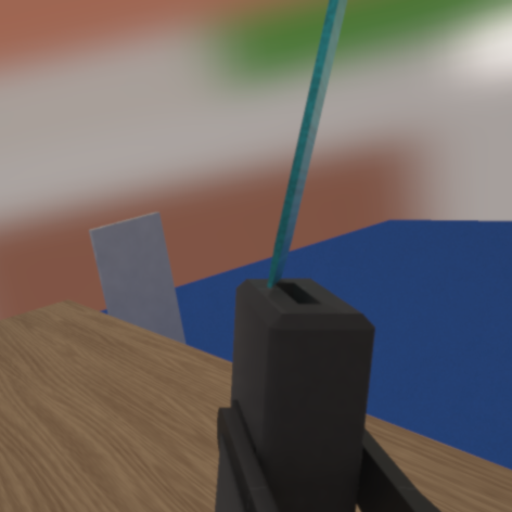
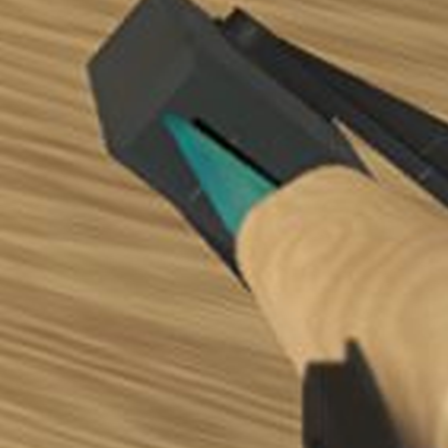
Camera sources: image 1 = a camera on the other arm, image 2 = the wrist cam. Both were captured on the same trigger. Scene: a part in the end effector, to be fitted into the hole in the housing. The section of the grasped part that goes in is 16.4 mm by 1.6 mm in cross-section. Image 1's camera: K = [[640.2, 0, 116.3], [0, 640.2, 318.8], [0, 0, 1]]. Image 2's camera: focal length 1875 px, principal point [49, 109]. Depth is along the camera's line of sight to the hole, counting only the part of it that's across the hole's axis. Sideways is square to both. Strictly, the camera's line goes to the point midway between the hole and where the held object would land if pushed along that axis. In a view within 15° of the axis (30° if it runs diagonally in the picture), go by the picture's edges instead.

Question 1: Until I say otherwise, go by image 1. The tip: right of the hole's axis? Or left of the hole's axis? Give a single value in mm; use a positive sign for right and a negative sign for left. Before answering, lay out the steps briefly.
Tip at [274, 282], hole at [295, 292]
Gap along the axis ≈ 0.9 mm
Pushed straight in, it lands at [274, 286]
Its miss has a component of 21.9 px left
Scale that way ≈ 5.27 px/mm
Offset = 21.9 / 5.27 = 4.2 mm
Final answer: -4.2

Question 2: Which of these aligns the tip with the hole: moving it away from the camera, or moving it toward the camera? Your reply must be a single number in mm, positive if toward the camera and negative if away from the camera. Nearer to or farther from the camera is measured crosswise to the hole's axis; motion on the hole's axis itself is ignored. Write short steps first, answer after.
Image 1: tip at [274, 282], hole at [295, 292]
Image 2: tip at [197, 169], hole at [243, 174]
Let g be the gap along the axis, d the offset away from image 1's camera, and s the offset to the right in image 1
s ≈ -4.2 mm
In image 1 it looks 1.8 mm out along the axis: 0.98 g + 0.21 d = 1.8
In image 2 it looks -2.9 mm out along the axis: 0.34 g - 0.92 d - 0.17 s = -2.9
Solving: g = 0.9 mm, d = 4.3 mm
Final answer: 4.3

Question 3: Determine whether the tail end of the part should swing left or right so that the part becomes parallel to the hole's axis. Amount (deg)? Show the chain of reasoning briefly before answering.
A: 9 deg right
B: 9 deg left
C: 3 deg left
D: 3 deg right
Tip at [274, 282]
30 mm back along its center line: [309, 127]
If it were straight, that would be at [284, 125]
The difference has a component of 25.3 px right
At about 5.52 px/mm, that's 25.3 / 5.52 = 4.6 mm
Its tail end leans asin(4.6 / 30) = 9° that way, so its tip points left
Final answer: B

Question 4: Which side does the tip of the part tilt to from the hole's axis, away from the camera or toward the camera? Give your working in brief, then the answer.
If it were straight, the part would be seen about 79° from end-on
It's seen about 81° from end-on
Its tail end leans 81 - 79 = 2° away from the camera, so its tip points toward the camera
Final answer: toward

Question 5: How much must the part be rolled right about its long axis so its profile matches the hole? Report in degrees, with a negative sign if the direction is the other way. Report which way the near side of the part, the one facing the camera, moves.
21

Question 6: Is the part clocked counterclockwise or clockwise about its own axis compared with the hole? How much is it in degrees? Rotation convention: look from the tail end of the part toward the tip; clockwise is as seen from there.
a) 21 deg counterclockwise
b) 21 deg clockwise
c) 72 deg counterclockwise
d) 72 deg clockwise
b
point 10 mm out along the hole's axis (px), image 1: [299, 240]
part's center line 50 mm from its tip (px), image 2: [308, 261]
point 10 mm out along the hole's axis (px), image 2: [255, 200]
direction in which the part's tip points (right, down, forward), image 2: [-0.14, -0.15, 0.98]
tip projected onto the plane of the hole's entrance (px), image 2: [196, 167]
